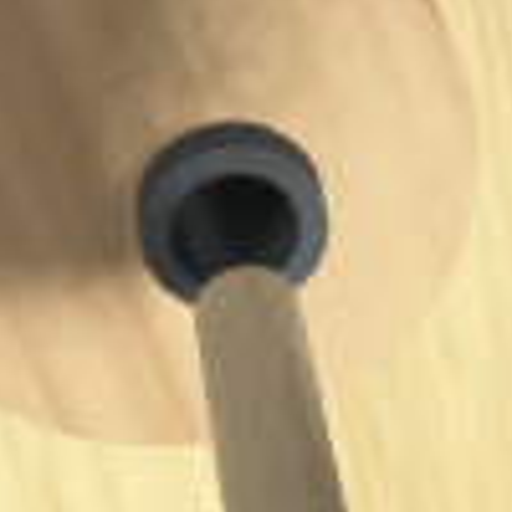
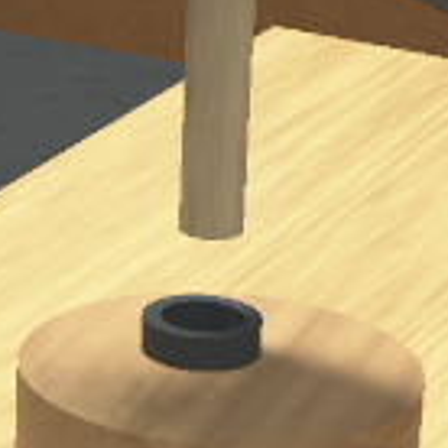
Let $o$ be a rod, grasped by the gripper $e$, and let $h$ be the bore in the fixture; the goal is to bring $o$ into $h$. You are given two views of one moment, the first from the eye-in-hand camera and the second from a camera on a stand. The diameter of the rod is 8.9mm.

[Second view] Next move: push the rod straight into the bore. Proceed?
Yes. It's lined up and straight, so guide it straight in.
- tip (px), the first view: [247, 313]
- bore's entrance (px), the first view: [234, 232]
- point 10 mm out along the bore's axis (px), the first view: [245, 290]
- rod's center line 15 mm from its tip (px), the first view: [266, 413]
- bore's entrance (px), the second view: [202, 316]
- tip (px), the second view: [211, 229]
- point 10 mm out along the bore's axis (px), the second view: [206, 246]
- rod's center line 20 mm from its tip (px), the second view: [217, 85]
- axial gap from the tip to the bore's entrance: 12.3 mm
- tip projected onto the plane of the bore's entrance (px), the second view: [206, 314]
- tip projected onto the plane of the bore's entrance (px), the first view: [233, 240]
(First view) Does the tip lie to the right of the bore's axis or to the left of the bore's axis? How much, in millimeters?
left, 0.2 mm
